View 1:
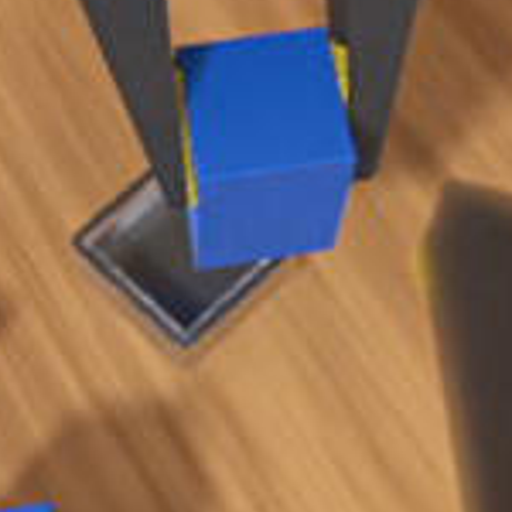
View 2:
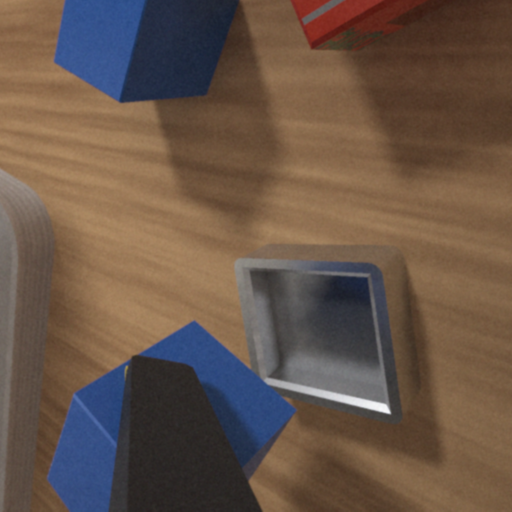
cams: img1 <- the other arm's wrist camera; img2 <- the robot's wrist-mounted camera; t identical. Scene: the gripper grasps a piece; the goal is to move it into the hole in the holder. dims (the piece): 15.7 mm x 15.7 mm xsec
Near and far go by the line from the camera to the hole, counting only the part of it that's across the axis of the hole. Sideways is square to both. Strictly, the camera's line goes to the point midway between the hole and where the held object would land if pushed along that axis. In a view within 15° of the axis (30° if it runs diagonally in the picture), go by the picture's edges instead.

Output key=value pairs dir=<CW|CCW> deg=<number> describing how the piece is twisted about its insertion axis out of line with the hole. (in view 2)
dir=CW deg=35
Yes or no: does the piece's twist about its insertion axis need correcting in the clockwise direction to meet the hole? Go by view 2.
No
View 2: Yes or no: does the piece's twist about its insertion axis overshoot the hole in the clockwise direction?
Yes
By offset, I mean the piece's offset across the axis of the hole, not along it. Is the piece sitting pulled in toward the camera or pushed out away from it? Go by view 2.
Pushed out away from the camera, 8 mm.
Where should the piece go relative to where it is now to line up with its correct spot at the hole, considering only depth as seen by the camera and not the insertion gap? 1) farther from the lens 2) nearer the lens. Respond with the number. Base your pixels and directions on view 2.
2
